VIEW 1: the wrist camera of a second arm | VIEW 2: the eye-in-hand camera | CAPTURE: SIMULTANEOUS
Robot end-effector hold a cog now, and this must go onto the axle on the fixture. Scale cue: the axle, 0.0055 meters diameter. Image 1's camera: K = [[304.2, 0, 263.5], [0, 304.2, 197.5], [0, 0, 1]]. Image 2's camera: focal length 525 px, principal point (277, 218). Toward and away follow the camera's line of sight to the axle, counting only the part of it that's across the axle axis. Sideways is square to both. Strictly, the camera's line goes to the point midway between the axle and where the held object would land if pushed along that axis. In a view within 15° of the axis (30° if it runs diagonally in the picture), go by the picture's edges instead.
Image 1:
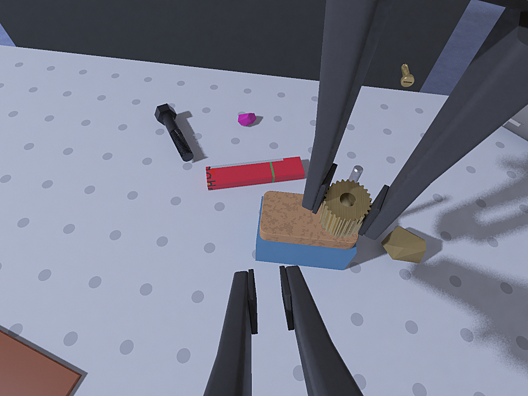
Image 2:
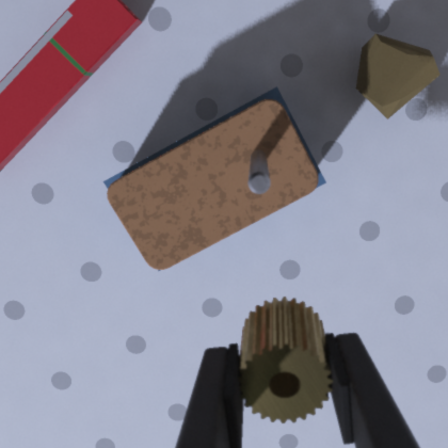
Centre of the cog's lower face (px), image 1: (340, 218)
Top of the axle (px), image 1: (358, 168)
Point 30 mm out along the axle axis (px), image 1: (377, 130)
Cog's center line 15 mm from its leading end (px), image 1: (345, 205)
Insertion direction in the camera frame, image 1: [-0.04, 0.53, 0.84]
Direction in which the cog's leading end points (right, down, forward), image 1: [0.06, 0.46, 0.89]
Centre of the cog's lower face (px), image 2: (283, 333)
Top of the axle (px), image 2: (259, 183)
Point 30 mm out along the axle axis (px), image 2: (260, 209)
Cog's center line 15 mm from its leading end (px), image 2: (284, 369)
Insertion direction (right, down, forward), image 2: [-0.04, -0.22, 0.97]
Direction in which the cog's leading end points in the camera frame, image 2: [-0.01, -0.35, 0.94]
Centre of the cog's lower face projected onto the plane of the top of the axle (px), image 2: (282, 327)
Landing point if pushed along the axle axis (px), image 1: (338, 221)
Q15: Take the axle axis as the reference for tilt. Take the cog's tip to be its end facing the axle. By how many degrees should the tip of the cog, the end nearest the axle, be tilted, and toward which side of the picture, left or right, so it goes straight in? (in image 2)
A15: 3° to the left
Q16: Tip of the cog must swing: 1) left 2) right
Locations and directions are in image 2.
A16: 1
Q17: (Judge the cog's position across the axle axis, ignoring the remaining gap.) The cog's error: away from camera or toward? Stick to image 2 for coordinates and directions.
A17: Away from the camera.
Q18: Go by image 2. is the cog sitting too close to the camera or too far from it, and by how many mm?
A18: too far from the camera, 38.1 mm
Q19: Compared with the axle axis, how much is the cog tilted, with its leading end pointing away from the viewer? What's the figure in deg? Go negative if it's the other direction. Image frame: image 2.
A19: -7
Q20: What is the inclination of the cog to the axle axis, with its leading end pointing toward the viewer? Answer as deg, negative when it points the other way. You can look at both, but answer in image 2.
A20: +7
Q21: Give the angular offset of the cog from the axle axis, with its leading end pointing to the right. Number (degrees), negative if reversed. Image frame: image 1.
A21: +2
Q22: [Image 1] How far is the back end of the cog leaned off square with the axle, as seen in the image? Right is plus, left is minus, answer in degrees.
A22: -2°
